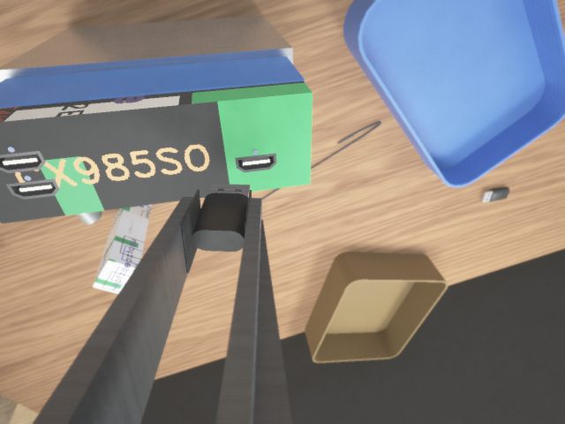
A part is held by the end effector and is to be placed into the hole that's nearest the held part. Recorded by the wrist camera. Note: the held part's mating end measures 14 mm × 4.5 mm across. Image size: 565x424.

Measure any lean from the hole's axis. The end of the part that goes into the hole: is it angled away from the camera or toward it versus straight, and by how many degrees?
Away from the camera, 2°
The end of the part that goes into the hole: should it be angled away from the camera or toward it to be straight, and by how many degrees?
Toward the camera, 2°
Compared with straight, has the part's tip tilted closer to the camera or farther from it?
Farther from the camera.
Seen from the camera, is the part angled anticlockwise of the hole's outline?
No
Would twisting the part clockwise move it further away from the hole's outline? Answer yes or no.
Yes
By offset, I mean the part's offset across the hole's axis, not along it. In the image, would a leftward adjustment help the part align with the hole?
No
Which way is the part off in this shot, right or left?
It's off to the left.
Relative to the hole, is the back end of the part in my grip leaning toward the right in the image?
No
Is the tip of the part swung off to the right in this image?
Yes.
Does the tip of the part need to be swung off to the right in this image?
No.
